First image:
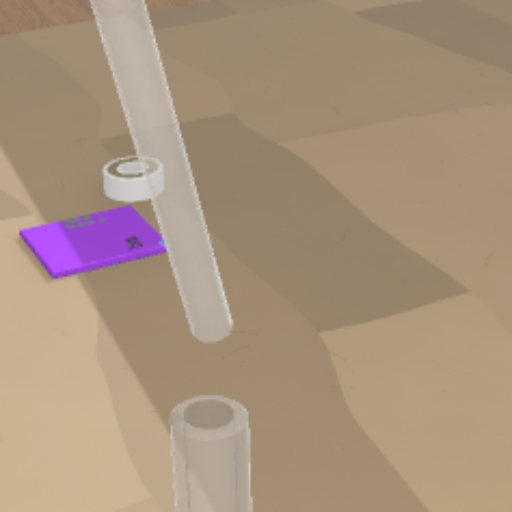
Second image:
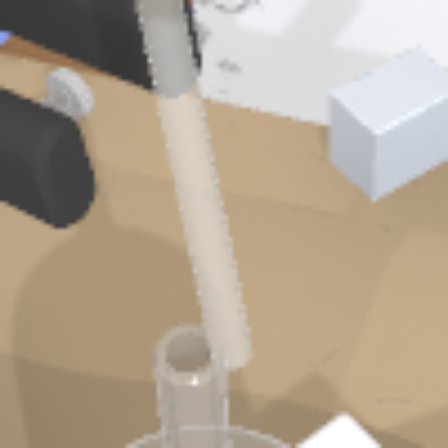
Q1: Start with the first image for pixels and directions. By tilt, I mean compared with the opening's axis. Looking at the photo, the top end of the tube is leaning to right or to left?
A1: left

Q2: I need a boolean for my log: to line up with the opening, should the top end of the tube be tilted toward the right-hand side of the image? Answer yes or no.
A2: yes

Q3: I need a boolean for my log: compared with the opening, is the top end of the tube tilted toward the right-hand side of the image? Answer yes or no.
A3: no

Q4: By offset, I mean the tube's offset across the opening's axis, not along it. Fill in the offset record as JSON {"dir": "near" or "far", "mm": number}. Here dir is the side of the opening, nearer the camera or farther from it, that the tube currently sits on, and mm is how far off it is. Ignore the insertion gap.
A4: {"dir": "far", "mm": 6.8}

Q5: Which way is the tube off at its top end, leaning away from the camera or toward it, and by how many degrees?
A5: Toward the camera, 17°

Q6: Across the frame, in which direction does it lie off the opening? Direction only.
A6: right

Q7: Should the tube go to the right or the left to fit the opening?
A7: It should go to the left.
